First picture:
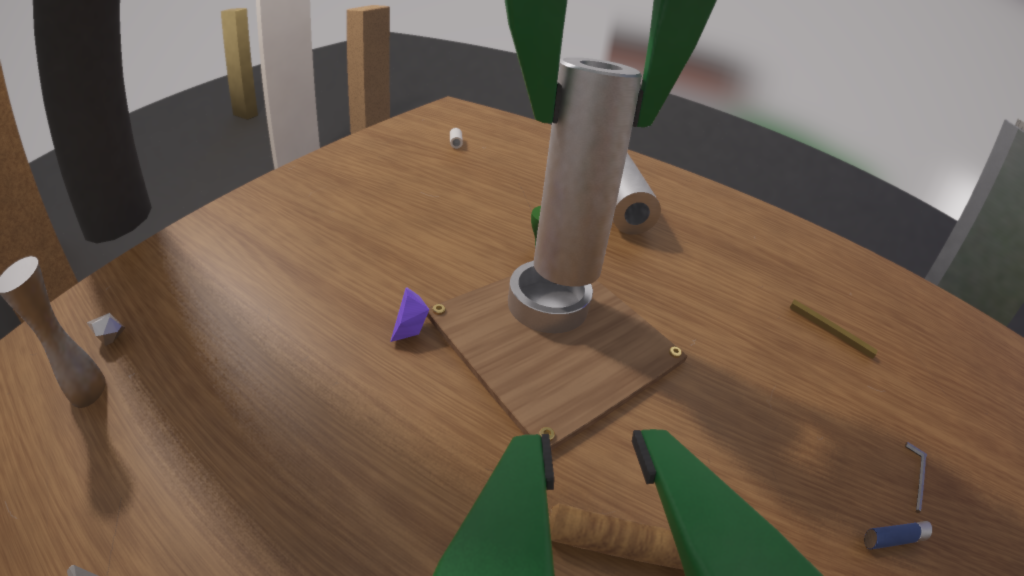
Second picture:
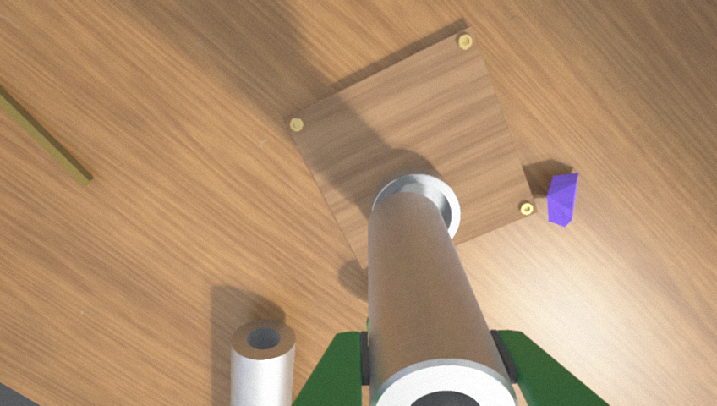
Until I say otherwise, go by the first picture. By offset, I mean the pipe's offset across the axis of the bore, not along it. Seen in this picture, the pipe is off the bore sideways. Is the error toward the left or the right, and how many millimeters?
Toward the right, 6.1 mm

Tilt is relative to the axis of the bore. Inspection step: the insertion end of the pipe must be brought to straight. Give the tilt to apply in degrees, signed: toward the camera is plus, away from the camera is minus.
-3°

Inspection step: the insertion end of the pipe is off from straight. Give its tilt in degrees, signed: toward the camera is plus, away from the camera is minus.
3°

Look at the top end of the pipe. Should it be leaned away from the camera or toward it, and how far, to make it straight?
Toward the camera, 3 degrees

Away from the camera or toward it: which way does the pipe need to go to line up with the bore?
toward

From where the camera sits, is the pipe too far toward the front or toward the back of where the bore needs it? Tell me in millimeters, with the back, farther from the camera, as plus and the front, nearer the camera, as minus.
+2.5 mm
